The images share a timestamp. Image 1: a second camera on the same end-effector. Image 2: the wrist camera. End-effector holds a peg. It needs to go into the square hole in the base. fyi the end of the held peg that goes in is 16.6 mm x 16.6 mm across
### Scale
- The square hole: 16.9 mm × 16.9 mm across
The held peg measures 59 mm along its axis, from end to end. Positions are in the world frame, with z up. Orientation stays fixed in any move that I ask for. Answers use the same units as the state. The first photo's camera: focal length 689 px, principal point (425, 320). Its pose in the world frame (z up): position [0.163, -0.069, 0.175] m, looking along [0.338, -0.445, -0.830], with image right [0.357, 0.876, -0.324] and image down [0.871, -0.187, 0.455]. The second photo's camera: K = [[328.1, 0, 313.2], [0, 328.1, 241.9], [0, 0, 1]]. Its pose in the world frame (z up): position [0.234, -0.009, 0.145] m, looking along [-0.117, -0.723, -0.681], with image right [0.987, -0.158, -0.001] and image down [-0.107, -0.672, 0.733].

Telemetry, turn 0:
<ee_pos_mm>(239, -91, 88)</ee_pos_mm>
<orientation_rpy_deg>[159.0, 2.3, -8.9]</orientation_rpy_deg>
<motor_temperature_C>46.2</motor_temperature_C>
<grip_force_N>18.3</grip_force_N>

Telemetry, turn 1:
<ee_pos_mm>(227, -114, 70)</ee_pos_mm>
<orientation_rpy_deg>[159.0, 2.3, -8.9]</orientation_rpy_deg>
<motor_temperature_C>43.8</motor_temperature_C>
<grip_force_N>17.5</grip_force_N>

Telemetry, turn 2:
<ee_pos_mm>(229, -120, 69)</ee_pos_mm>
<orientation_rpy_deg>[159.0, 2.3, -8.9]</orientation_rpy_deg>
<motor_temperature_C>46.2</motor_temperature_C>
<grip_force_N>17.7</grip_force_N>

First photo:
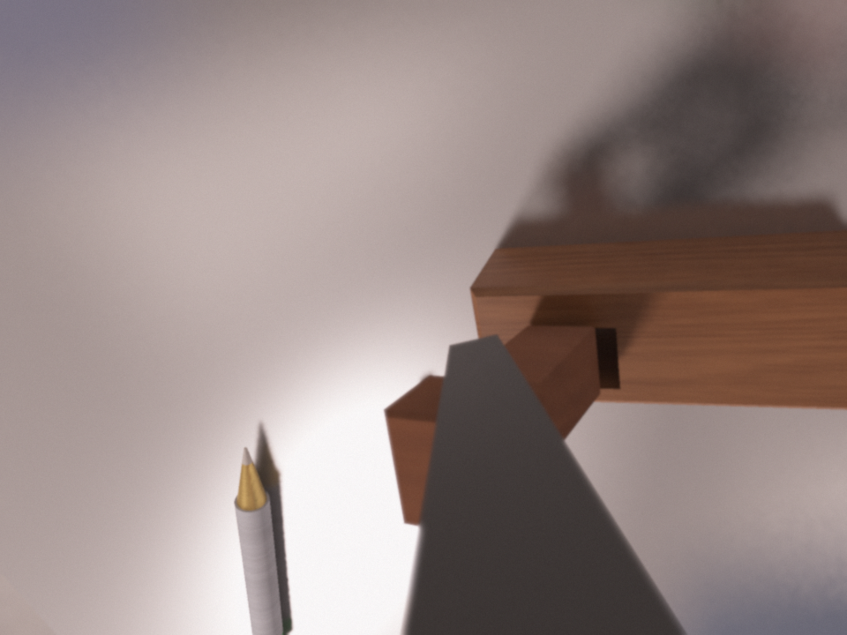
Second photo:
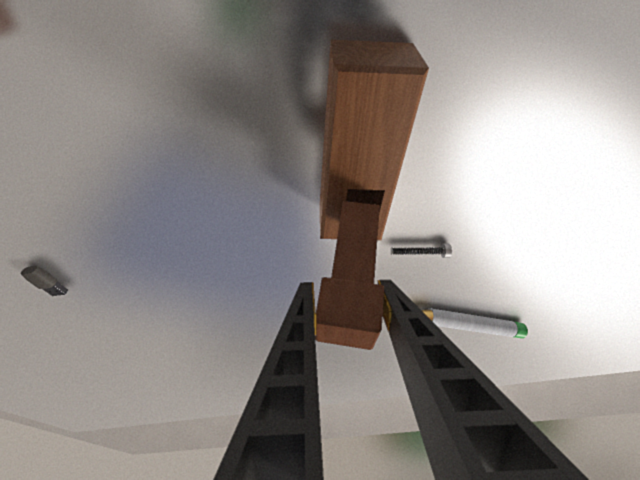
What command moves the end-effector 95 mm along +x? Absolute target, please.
(324, -120, 69)
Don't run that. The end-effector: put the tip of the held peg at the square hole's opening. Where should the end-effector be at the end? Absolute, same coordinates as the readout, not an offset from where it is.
(231, -117, 66)
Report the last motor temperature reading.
46.2 C
